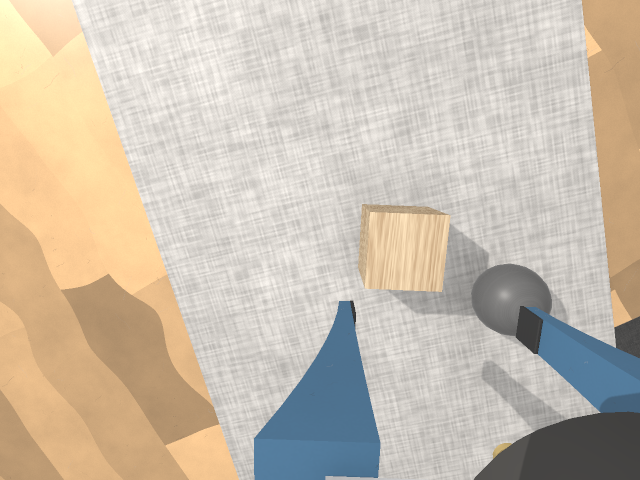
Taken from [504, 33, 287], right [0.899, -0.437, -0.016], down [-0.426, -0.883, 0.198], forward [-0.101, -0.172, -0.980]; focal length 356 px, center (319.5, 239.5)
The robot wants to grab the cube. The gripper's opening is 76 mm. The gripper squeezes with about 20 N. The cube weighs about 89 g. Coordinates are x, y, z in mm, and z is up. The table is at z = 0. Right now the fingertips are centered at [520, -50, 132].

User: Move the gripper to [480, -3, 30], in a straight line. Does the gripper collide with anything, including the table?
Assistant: Yes
